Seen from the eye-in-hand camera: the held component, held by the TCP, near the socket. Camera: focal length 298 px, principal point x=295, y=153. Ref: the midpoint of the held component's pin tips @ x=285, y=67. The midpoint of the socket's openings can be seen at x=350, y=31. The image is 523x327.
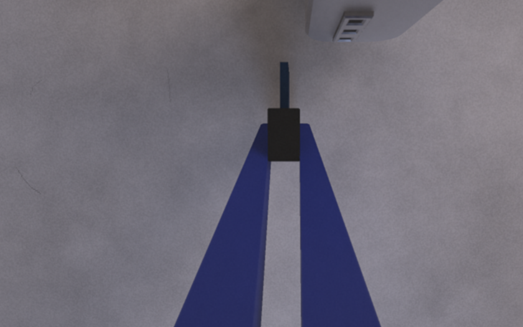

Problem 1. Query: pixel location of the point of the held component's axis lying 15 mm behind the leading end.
x=285, y=116
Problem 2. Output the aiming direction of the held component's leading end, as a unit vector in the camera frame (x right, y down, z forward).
[0.00, -0.99, -0.10]
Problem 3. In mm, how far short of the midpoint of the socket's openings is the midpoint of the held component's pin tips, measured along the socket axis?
8.7 mm
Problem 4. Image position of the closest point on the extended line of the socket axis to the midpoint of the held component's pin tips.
x=349, y=63
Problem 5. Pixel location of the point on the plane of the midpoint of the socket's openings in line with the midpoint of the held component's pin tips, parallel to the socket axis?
x=285, y=39
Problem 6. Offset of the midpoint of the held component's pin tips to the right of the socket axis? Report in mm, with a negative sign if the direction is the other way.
-19.3
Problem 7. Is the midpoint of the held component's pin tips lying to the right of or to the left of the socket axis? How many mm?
19.3 mm left
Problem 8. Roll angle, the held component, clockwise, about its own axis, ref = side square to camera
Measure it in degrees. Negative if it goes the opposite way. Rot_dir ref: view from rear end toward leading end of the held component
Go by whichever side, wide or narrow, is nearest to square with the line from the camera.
-2
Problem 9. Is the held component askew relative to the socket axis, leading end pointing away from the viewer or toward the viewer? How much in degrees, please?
0°
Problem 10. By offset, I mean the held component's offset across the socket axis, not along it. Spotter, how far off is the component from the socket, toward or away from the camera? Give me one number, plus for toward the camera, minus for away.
-6.2 mm
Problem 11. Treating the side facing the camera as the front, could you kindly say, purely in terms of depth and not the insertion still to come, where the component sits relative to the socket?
Behind it
